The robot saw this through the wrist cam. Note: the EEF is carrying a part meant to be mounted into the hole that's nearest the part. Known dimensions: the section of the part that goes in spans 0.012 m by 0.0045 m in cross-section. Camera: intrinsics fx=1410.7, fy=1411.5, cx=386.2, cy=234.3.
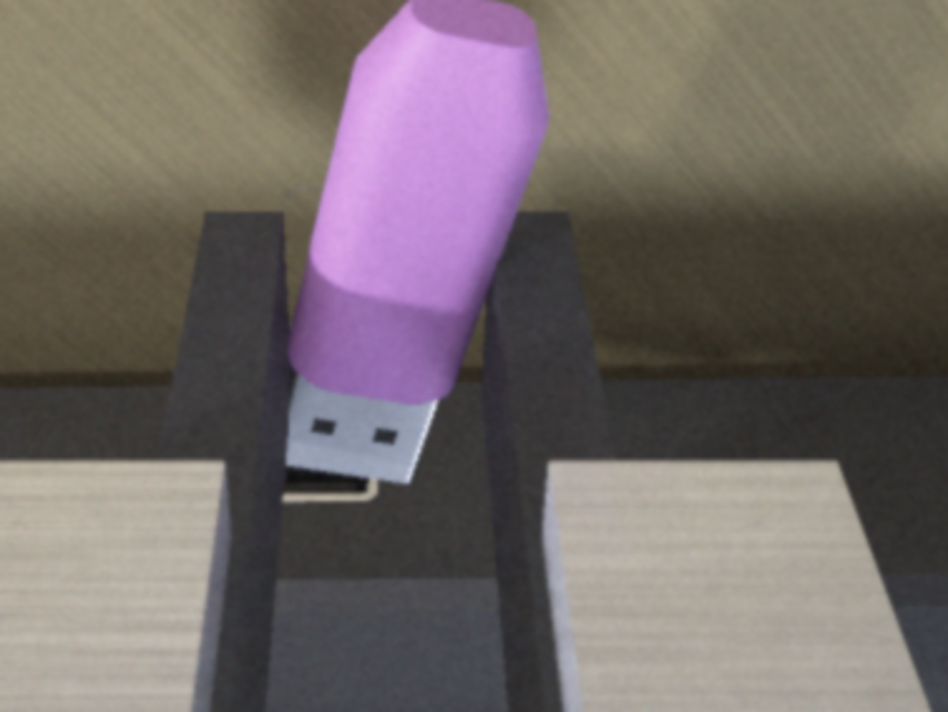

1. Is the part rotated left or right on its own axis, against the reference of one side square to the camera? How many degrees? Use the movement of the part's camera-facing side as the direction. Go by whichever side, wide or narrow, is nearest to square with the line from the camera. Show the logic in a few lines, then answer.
Across its tip, its midline runs from [274, 444] to [408, 465]
Square to the camera, that would run from [276, 435] to [407, 475]
So it's rolled about 11° right
Answer: 11° right

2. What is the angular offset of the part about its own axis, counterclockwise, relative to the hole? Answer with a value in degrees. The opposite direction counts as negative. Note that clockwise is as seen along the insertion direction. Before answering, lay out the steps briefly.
Across its tip, its midline runs from [274, 444] to [408, 465]
Matched to the hole, that would run from [274, 444] to [408, 466]
So it's rolled about 0°
Answer: 0

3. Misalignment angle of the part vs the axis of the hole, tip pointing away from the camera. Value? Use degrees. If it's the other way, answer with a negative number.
5

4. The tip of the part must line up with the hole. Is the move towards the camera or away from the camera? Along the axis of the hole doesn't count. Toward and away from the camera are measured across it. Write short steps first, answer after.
Tip at [342, 455], hole at [305, 476]
Gap along the axis ≈ 11.0 mm
Pushed straight in, it lands at [347, 540]
Its miss has a component of 68.2 px towards the camera
Scale that way ≈ 7.87 px/mm
Offset = 68.2 / 7.87 = 8.7 mm
Answer: away

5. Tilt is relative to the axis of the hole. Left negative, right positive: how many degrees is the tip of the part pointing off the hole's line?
-14°

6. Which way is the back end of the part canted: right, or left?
It's canted right.

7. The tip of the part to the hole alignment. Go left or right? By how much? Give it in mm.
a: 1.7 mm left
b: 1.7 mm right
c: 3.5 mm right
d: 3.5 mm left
d

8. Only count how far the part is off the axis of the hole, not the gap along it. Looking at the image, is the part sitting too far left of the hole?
No
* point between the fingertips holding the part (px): [386, 296]
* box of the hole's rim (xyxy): [239, 457, 369, 495]
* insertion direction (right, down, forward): [0.03, 0.81, 0.59]
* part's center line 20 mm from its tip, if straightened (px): [330, 275]
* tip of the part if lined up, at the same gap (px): [298, 391]
